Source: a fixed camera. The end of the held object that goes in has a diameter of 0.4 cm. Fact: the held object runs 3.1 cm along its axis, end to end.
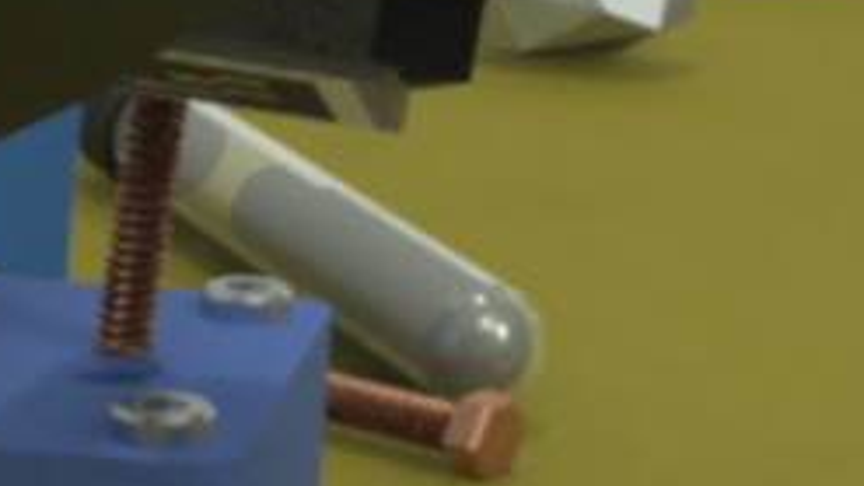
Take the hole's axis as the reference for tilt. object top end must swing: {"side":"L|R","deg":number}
{"side":"L","deg":5}

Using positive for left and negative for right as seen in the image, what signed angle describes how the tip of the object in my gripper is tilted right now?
5°

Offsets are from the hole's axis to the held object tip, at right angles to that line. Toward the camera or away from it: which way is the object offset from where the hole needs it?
Away

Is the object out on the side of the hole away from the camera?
Yes

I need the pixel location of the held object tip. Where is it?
(122, 346)

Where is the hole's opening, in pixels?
(108, 369)

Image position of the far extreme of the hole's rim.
(108, 359)

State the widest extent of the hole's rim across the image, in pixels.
82 px

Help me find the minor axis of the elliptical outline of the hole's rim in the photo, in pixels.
22 px

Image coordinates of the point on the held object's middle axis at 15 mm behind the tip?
(156, 124)

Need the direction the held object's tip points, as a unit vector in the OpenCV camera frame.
[-0.17, 0.98, 0.08]

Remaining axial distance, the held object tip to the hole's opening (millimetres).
0.3 mm

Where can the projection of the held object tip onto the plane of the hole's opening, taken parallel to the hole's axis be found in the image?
(121, 350)

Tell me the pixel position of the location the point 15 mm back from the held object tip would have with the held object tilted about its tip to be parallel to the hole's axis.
(135, 121)
